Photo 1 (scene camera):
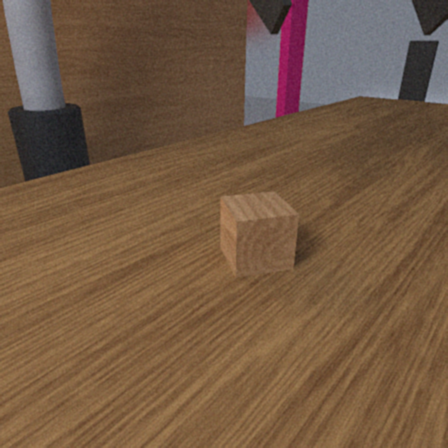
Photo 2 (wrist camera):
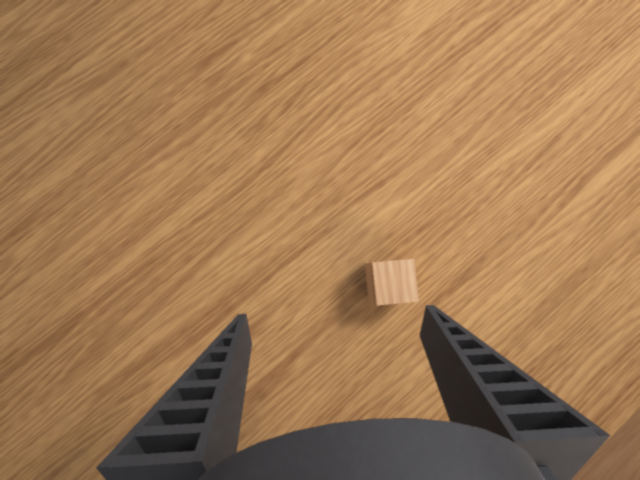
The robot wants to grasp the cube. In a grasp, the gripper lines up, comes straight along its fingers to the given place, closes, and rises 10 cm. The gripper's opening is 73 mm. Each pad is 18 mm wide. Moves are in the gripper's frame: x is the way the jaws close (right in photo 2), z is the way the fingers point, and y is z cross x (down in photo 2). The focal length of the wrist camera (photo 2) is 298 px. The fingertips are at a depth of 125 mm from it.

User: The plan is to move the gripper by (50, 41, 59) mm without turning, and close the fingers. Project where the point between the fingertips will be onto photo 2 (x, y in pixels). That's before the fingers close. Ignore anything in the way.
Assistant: (401, 299)

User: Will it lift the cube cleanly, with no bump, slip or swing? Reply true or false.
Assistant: false
